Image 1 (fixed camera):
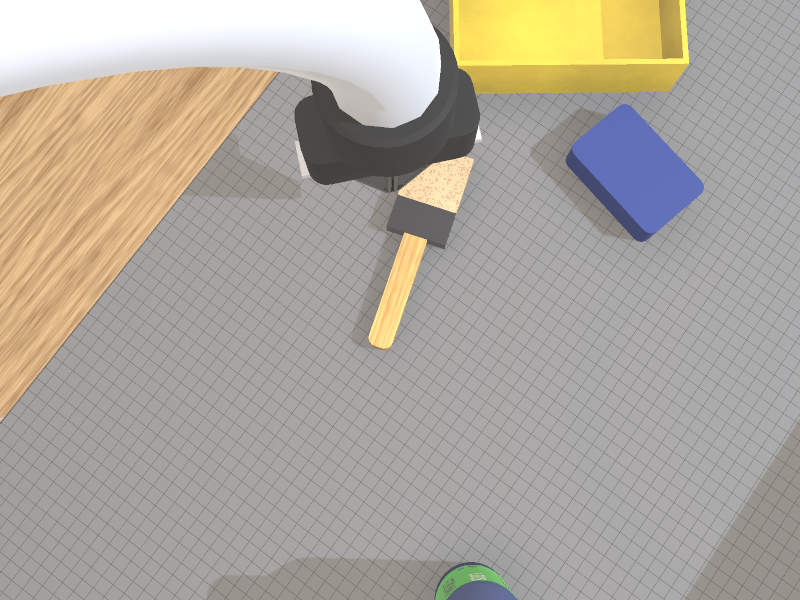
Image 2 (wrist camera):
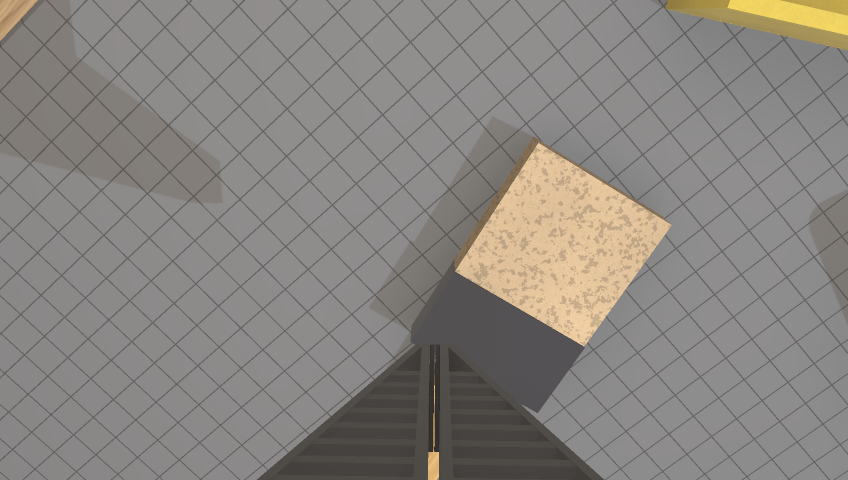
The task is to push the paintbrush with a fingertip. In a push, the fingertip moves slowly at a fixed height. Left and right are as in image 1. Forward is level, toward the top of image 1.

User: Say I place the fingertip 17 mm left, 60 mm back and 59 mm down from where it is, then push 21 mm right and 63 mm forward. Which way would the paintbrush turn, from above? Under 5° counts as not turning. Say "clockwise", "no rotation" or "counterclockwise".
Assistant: clockwise
